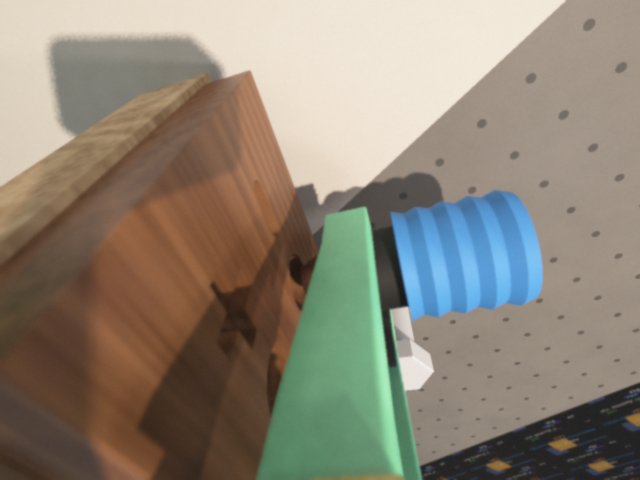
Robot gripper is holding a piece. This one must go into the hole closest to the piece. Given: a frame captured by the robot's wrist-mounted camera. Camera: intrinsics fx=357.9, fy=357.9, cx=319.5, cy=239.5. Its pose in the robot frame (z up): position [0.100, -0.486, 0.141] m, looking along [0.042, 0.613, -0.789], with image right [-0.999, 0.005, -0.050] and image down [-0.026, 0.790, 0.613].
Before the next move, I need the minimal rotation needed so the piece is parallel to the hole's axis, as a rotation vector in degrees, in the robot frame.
[0, 0, 0]
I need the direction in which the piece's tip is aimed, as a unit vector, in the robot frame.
[0.96, 0.28, 0.00]
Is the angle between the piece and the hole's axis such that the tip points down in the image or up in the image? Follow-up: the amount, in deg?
0°
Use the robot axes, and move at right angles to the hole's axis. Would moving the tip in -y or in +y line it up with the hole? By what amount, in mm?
-y, 0.1 mm
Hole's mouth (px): (299, 282)
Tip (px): (306, 282)
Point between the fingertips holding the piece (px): (361, 266)
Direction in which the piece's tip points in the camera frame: [-0.96, 0.19, 0.21]
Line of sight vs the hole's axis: 74°
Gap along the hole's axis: 2.9 mm
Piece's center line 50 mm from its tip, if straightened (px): (439, 259)
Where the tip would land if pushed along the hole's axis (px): (299, 283)
